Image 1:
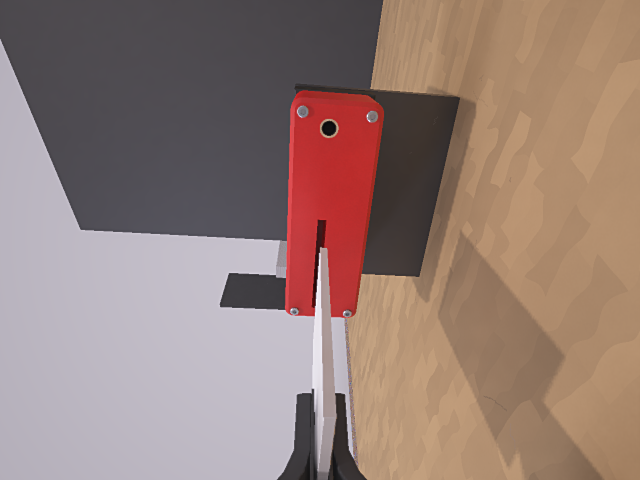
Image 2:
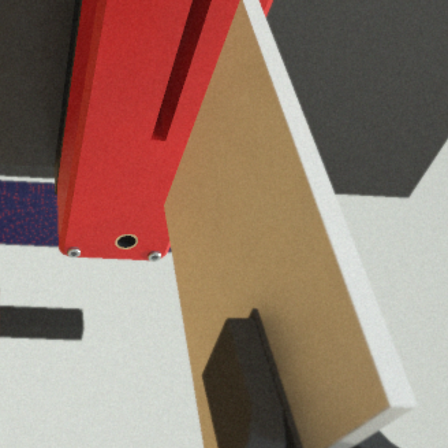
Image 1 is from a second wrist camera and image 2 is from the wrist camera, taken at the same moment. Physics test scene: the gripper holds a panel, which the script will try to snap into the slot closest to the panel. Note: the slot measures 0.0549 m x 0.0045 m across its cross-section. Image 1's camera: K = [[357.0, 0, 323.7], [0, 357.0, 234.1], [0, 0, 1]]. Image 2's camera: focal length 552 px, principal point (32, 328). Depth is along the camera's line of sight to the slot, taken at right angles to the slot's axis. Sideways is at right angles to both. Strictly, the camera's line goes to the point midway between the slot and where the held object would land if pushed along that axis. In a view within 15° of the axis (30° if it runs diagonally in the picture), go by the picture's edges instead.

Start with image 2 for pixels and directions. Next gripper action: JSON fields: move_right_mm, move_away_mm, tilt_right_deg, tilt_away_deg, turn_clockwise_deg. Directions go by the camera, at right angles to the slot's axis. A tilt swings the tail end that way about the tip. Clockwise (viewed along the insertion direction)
{"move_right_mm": 0.2, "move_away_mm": 0.3, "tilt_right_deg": 0, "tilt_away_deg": 0, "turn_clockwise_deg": 0}
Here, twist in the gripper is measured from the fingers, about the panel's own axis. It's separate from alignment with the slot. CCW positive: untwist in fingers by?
+3.7°
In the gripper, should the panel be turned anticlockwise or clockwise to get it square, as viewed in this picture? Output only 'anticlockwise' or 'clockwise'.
anticlockwise
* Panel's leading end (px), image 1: (319, 297)
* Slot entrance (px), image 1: (318, 266)
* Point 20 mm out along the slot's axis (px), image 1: (318, 288)
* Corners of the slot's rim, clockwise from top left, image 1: (317, 219), (326, 220), (319, 308), (311, 307)
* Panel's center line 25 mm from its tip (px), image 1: (320, 335)
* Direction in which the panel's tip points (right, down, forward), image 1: [-0.02, -0.45, 0.89]
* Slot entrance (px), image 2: (186, 50)
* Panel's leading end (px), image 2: (202, 120)
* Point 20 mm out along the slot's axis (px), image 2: (198, 101)
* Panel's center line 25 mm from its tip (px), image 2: (221, 201)
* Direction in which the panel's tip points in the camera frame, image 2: [0.00, -0.85, 0.53]
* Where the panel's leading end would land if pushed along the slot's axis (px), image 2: (185, 50)
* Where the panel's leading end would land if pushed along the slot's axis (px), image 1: (319, 267)
